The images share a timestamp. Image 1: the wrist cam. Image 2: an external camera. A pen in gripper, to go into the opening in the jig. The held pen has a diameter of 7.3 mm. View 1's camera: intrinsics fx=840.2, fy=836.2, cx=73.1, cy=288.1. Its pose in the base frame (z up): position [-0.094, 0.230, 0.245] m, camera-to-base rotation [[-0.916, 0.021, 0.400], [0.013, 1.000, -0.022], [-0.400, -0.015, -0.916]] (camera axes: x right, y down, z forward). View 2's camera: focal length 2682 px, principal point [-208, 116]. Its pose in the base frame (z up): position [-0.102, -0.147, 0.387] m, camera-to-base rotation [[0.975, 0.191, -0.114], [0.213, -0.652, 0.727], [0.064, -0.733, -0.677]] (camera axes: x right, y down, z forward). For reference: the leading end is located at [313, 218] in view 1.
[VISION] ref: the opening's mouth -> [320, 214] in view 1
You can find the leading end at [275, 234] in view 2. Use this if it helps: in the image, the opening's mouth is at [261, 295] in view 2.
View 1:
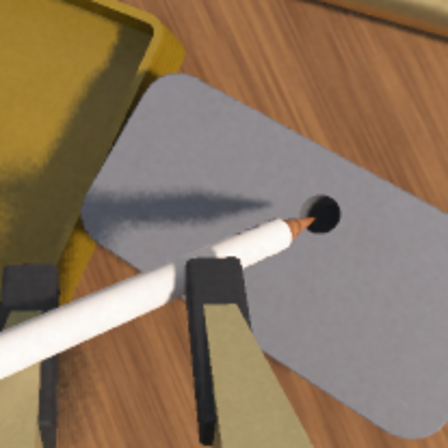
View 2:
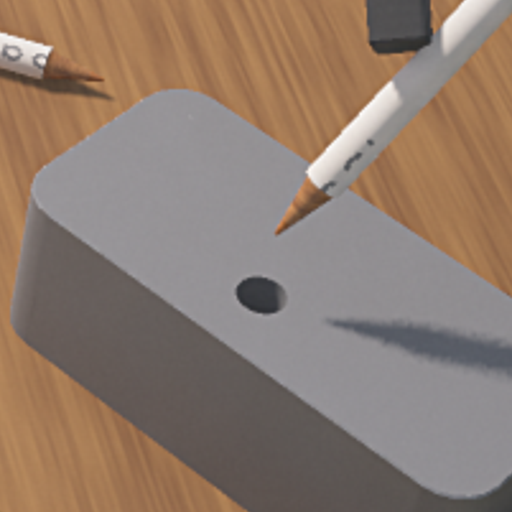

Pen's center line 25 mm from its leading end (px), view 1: [241, 250]
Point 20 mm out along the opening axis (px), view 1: [308, 205]
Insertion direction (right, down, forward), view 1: [0.40, 0.01, 0.92]
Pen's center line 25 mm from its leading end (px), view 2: [368, 135]
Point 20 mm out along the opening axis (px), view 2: [282, 218]
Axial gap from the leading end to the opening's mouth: 14 mm
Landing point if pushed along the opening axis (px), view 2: [262, 286]
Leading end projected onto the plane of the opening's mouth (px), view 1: [320, 223]
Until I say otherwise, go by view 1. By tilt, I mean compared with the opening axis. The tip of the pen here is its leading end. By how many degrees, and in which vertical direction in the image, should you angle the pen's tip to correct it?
19° down
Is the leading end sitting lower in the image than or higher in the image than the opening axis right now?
Lower
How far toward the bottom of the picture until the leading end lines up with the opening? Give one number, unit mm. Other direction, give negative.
-2
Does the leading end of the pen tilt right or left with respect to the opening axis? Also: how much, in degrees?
Right, 28 deg
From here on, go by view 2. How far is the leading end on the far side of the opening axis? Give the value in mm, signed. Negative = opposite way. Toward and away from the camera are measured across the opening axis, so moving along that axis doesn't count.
2
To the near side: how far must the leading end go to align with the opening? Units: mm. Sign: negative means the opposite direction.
2
